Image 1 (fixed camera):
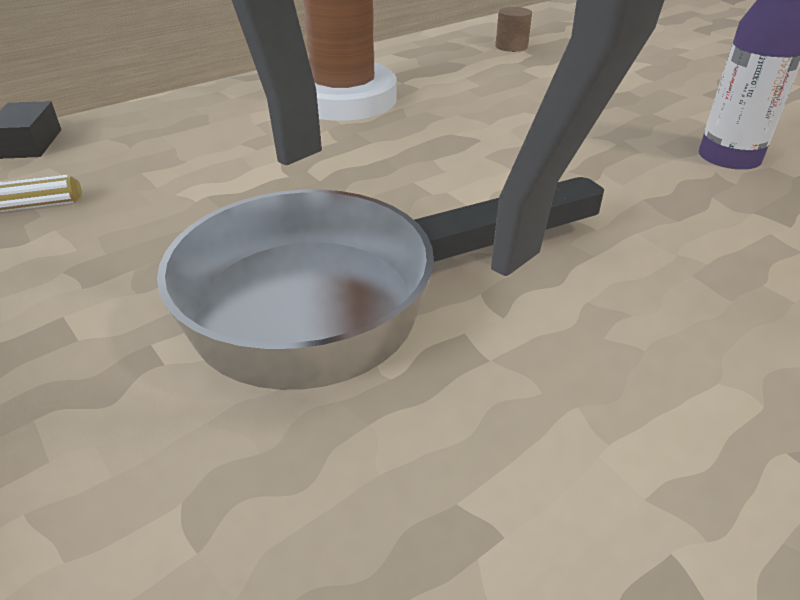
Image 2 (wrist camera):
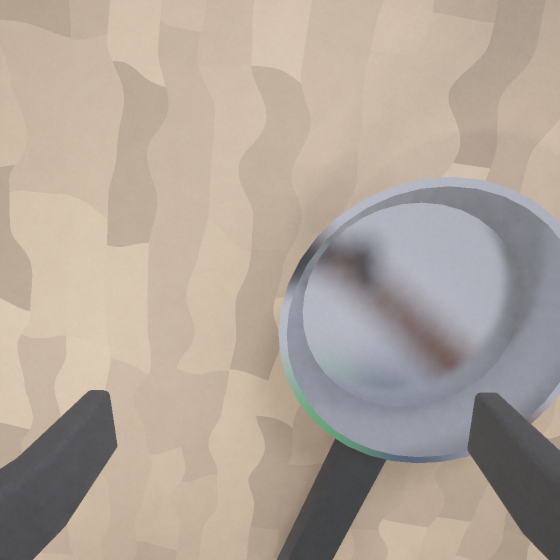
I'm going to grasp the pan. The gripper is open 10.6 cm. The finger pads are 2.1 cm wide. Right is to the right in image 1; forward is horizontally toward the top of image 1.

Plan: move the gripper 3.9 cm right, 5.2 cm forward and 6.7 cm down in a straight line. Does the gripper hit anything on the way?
Yes.
